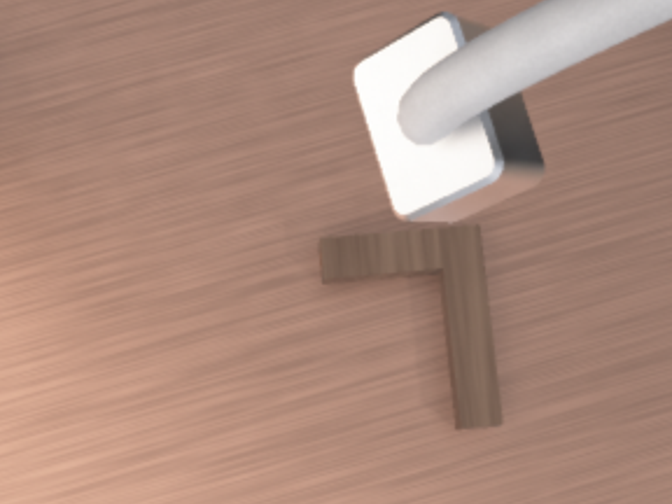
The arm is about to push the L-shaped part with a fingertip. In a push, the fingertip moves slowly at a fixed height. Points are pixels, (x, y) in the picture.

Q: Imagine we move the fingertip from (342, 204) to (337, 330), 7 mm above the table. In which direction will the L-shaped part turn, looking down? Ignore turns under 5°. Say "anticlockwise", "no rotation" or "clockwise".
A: anticlockwise
